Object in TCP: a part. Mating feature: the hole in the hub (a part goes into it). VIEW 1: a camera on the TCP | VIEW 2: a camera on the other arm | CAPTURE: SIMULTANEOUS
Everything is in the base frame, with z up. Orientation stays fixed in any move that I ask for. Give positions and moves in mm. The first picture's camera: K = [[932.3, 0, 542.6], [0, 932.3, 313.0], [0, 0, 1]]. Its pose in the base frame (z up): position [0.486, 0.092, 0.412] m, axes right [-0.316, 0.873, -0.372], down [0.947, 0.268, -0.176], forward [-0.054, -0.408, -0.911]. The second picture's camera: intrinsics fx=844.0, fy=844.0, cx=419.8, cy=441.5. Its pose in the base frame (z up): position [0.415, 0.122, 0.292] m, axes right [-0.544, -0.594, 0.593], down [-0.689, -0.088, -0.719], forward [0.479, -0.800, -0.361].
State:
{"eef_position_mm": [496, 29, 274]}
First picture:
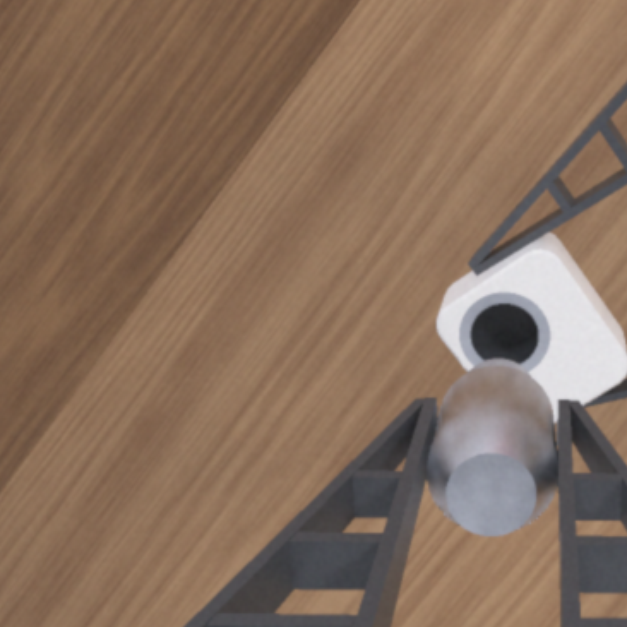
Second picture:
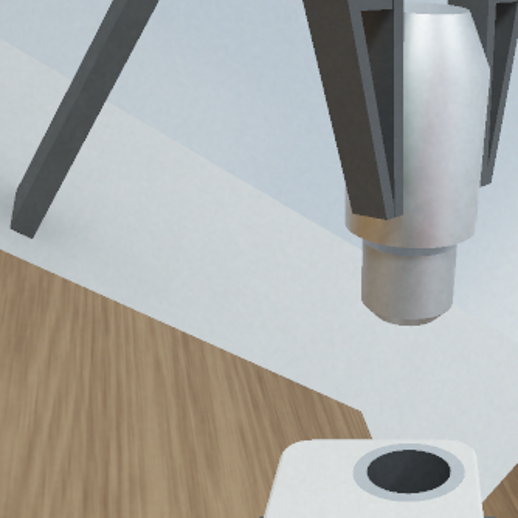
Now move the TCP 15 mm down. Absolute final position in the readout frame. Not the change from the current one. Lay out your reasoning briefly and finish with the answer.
Now at [496, 29, 274]
Move by [0, 0, -15]
x: 496 + 0 = 496
y: 29 + 0 = 29
z: 274 - 15 = 259
=> [496, 29, 259]
